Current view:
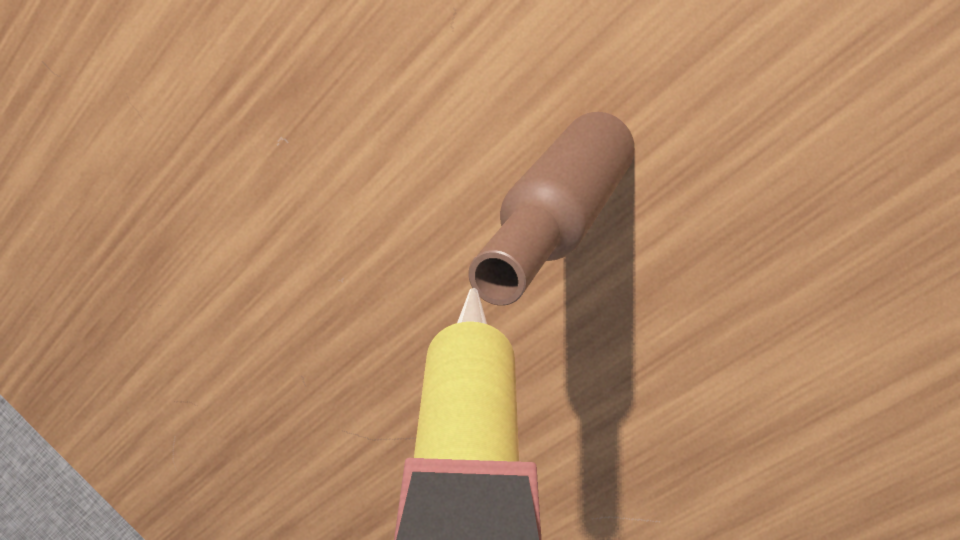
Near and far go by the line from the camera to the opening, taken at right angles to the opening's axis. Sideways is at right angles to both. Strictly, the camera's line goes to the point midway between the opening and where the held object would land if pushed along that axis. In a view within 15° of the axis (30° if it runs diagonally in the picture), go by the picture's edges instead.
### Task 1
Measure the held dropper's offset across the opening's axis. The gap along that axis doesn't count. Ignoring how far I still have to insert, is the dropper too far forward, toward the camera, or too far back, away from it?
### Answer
It's too far back.
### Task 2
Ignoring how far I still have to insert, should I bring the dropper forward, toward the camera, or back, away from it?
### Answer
I should bring it forward.
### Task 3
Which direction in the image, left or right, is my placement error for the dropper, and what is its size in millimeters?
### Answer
Left, 2.4 mm
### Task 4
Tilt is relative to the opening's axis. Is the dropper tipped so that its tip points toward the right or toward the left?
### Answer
Its tip points toward the left.
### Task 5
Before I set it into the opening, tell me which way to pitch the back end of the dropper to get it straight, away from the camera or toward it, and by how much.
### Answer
Away from the camera by 11°
